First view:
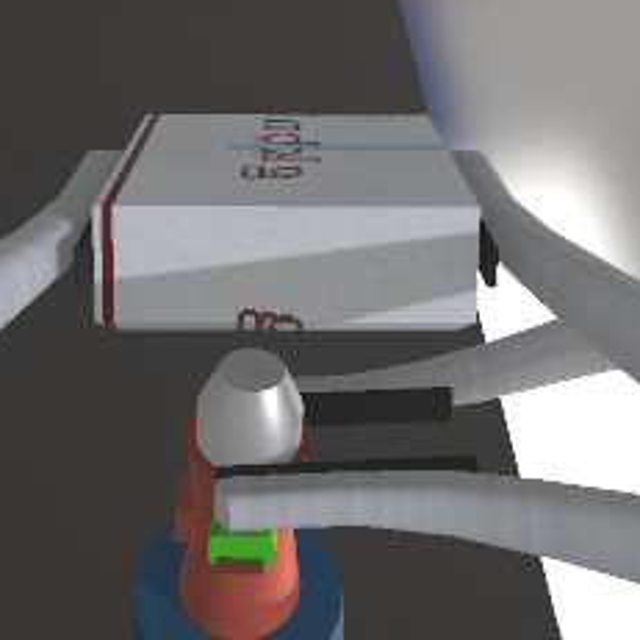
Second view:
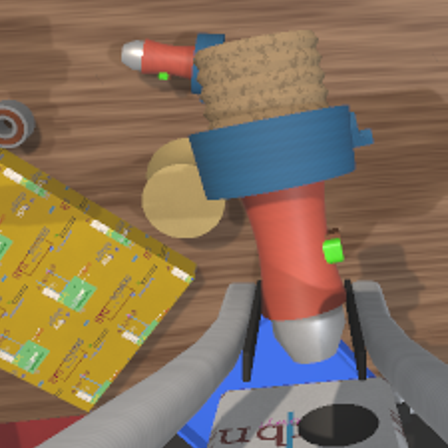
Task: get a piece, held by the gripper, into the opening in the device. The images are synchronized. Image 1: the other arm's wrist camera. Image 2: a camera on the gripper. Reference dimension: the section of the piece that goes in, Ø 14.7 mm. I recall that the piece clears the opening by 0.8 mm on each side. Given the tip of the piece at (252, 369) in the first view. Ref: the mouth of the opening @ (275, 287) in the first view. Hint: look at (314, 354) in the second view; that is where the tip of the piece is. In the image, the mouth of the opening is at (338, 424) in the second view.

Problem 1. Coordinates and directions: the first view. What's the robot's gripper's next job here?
Tilt the piece's back end 3° right and 6° closer to the camera, pivoting on its tip. Move the piece 3.0 mm right and 3.5 mm closer to the camera. Then push it straight in.
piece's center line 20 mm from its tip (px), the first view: (245, 493)
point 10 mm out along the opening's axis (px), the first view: (274, 360)
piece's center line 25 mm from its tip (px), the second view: (291, 232)
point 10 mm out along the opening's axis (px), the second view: (333, 375)
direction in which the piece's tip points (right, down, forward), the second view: [0.19, 0.98, 0.04]
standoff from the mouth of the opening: 13.4 mm
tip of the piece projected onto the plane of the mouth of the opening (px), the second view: (320, 417)
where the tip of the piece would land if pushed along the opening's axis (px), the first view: (252, 276)
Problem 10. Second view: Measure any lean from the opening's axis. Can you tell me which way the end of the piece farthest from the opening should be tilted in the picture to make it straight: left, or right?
Right
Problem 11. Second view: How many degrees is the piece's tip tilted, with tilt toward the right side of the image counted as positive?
6°
